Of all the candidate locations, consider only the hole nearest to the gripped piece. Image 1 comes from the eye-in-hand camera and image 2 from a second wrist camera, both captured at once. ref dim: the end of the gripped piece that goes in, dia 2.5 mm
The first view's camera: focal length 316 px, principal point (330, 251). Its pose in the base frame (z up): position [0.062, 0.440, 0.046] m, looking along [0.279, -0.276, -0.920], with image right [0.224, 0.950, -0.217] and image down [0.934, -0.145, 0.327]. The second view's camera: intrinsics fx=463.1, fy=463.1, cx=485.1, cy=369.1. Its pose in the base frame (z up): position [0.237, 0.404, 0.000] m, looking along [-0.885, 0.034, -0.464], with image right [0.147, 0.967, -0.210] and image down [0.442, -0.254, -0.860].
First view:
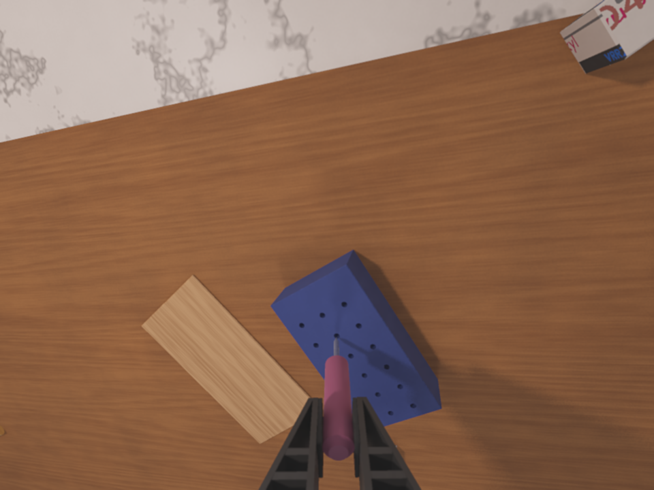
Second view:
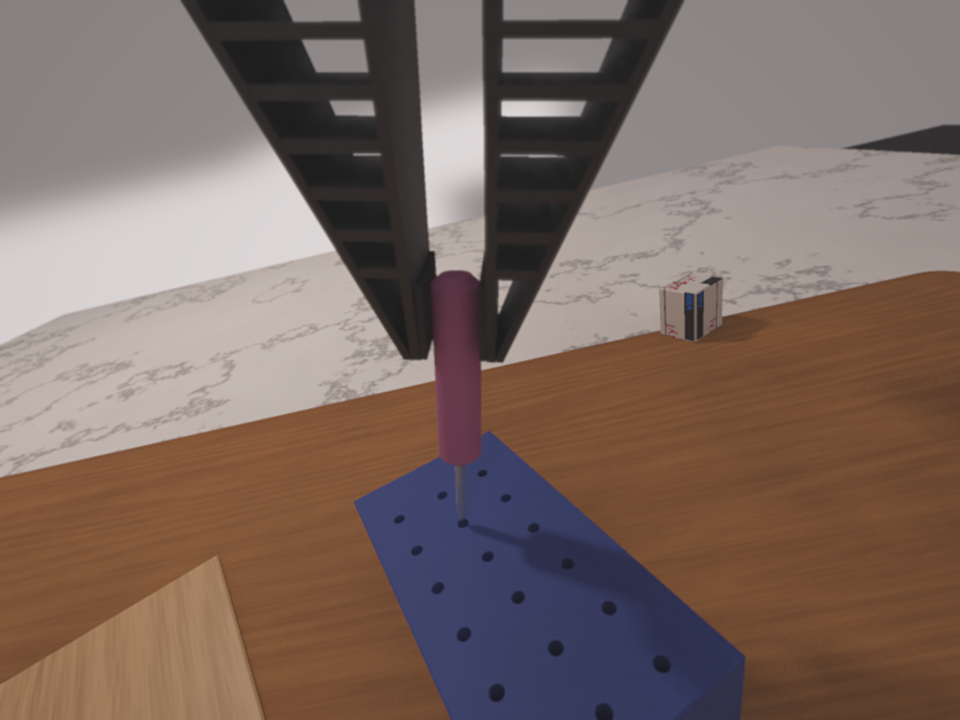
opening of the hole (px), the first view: (336, 335)
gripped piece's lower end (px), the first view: (336, 337)
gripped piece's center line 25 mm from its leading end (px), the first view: (336, 370)
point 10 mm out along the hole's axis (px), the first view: (332, 347)
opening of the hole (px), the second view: (463, 523)
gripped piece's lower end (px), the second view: (461, 519)
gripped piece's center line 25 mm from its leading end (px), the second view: (459, 440)
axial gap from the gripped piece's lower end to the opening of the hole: 1.5 mm
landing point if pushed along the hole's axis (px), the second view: (463, 523)
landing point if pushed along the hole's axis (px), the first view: (336, 336)
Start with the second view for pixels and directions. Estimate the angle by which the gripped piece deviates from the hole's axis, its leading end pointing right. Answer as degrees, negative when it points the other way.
-12.4
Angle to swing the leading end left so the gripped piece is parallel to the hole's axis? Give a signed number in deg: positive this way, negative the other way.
-12.4
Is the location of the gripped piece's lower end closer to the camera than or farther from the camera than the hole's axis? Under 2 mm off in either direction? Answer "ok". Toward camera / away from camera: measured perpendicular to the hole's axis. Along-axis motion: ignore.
ok
